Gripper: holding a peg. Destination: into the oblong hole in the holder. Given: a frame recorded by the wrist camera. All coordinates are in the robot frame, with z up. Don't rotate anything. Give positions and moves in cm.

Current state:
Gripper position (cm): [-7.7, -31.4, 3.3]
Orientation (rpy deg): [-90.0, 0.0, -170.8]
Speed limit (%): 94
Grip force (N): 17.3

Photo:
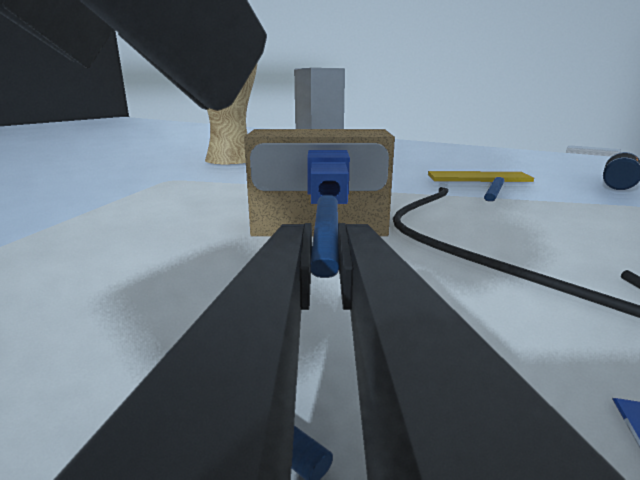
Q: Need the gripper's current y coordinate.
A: -31.4
